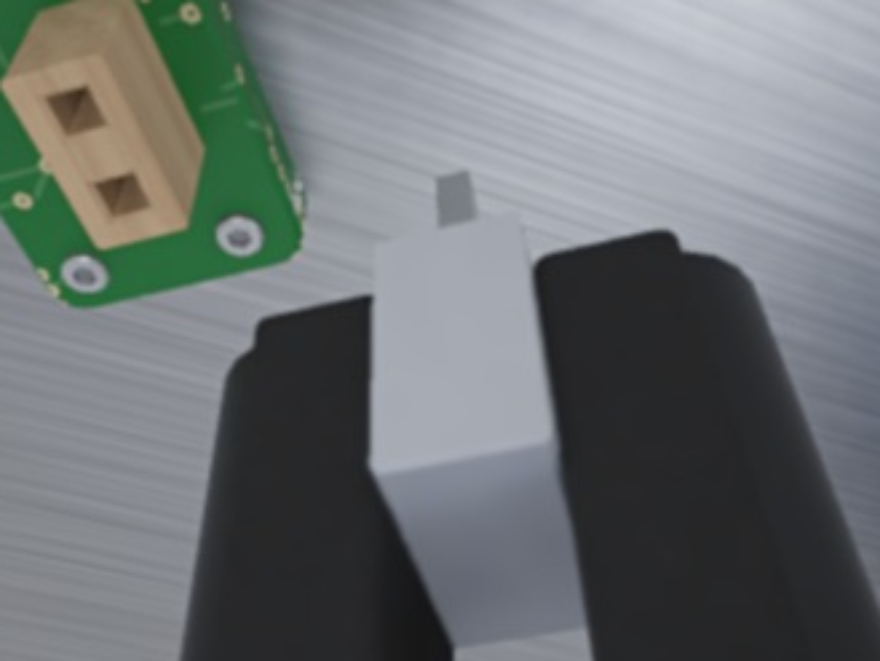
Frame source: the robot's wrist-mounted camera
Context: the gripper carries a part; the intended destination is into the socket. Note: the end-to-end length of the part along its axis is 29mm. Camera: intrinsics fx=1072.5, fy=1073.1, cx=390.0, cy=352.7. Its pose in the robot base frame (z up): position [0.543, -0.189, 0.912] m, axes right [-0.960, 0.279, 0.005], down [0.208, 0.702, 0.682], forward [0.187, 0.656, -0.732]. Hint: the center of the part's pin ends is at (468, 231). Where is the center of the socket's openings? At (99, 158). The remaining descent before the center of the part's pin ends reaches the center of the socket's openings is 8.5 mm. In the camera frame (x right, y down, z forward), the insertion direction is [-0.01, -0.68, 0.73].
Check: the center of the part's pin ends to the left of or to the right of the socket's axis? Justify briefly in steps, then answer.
Tip at (468, 231), socket at (99, 158)
Gap along the axis ≈ 8.5 mm
Pushed straight in, it lands at (462, 167)
Its miss has a component of 361.5 px to the right
Scale that way ≈ 12.82 px/mm
Offset = 361.5 / 12.82 = 28.2 mm
So: right

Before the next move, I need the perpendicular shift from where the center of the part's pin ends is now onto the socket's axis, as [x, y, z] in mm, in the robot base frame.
[27.1, -8.8, 0.0]

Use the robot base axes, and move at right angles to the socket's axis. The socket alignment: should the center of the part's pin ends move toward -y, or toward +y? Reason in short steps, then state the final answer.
Move to the right ≈ -28.2 mm, along [-0.90, 0.44, 0.00]
Move further from the camera ≈ 4.1 mm, along [0.44, 0.90, 0.00]
y: -28.2 × 0.44 + 4.1 × 0.9 = -8.7 mm
So: -y

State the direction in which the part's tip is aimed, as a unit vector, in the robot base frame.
[-0.01, 0.00, -1.00]

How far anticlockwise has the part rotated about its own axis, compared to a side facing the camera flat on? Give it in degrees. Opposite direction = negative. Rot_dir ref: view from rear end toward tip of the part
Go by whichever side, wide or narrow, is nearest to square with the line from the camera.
9

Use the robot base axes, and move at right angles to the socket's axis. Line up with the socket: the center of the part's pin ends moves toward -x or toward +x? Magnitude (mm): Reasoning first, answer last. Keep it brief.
Move to the right ≈ -28.2 mm, along [-0.90, 0.44, 0.00]
Move further from the camera ≈ 4.1 mm, along [0.44, 0.90, 0.00]
x: -28.2 × -0.9 + 4.1 × 0.44 = 27.2 mm
So: +x, 27.2 mm

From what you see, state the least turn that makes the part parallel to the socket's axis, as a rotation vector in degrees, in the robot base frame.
[0, 0, 0]

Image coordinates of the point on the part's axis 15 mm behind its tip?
(481, 374)

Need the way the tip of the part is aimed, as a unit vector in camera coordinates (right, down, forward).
[0.00, -0.68, 0.73]

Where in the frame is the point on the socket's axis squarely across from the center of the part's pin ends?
(76, 222)

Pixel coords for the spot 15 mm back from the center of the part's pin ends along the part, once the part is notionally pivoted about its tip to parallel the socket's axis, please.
(482, 374)
